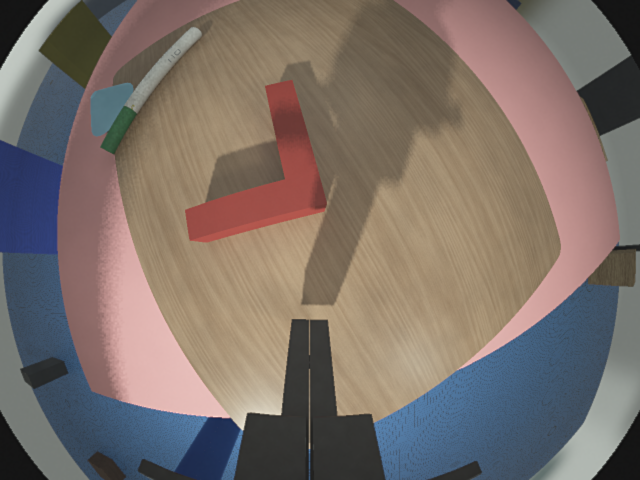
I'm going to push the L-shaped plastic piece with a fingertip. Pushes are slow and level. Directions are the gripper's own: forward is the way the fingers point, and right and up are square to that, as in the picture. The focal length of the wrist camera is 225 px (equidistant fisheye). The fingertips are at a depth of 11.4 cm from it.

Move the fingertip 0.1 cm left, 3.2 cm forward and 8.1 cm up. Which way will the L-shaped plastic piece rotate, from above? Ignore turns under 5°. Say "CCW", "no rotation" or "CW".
CCW
